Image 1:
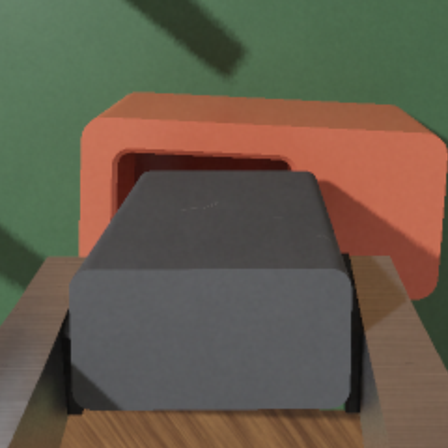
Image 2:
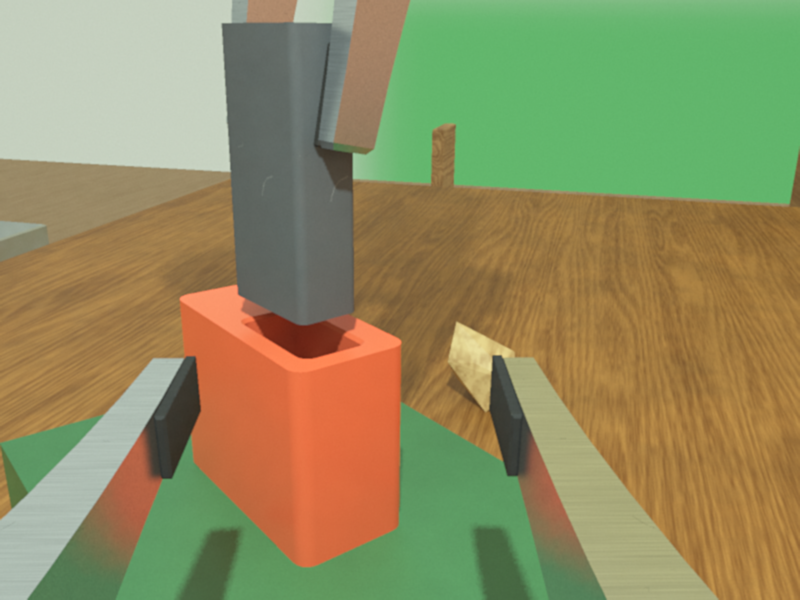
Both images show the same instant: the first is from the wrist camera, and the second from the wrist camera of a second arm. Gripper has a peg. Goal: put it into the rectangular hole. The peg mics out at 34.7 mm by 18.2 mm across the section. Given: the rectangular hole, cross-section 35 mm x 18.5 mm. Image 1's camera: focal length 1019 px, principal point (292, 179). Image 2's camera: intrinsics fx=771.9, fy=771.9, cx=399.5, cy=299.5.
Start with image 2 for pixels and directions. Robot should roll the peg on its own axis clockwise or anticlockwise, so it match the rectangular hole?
clockwise
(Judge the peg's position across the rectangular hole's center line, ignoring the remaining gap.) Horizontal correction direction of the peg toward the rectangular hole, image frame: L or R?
R
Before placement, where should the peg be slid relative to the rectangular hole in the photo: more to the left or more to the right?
It should be slid more to the right.
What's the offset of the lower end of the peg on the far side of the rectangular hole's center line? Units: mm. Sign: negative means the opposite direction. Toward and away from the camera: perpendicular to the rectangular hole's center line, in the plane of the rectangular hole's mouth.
+5
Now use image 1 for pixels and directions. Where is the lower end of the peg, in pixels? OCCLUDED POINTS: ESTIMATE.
(228, 216)
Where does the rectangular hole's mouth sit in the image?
(203, 202)
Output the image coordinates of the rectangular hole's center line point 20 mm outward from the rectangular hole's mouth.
(197, 223)
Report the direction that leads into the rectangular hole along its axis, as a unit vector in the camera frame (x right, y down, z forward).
[-0.03, -0.17, 0.98]
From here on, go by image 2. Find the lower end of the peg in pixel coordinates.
(294, 302)
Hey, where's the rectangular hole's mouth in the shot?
(300, 331)
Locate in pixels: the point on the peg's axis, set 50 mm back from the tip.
(287, 119)
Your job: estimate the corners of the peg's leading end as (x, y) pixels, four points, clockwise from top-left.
(234, 293), (287, 281), (358, 311), (301, 326)
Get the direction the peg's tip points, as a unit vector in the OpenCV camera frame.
[-0.01, 0.95, 0.32]
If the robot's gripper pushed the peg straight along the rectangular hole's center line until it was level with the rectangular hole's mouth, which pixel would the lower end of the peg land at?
(295, 324)
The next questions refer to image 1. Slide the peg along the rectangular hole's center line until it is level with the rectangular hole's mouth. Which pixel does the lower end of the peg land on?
(229, 209)
